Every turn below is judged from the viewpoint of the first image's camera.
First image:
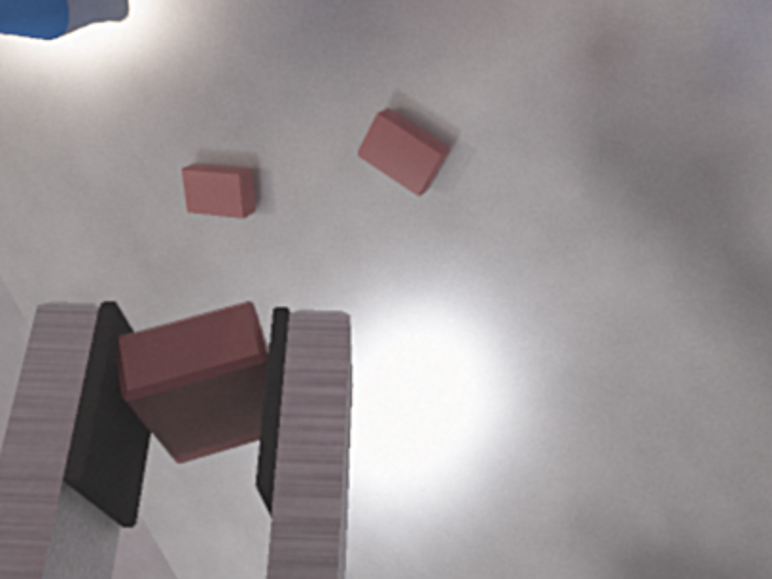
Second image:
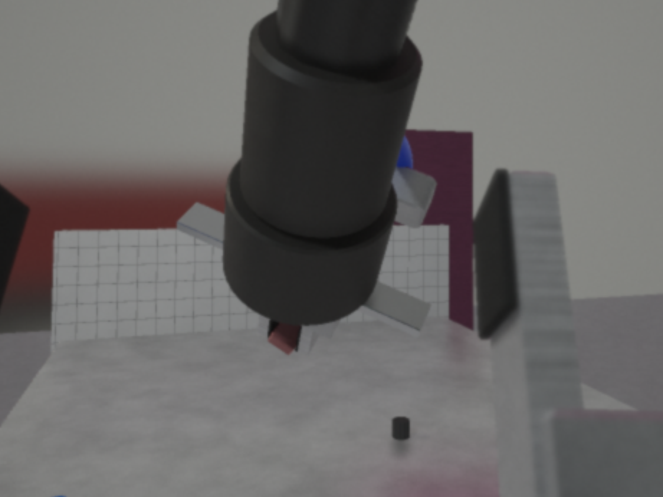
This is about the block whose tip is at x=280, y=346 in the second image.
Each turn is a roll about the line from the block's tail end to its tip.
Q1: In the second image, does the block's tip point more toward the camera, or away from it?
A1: toward
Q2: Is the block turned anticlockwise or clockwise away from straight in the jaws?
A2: anticlockwise
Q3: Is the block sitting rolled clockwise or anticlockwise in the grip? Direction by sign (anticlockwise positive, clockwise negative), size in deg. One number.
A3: +19
